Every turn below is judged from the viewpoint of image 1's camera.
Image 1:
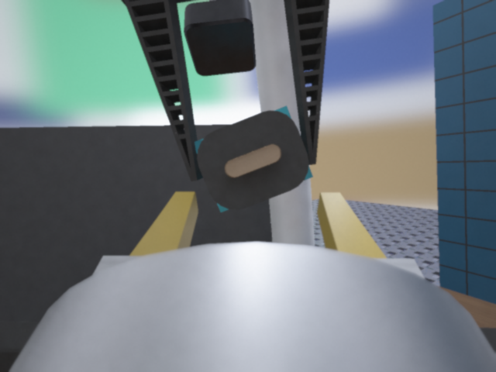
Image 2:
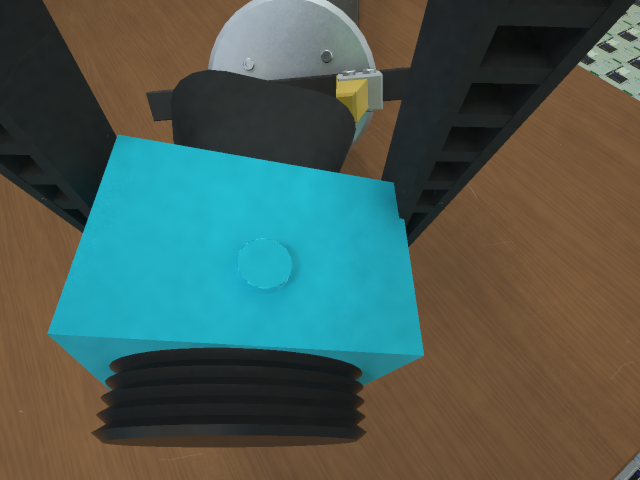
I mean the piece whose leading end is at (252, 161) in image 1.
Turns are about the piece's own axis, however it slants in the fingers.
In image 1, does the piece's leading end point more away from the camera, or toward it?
Toward
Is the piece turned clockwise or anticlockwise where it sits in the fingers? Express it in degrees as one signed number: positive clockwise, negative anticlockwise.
-13
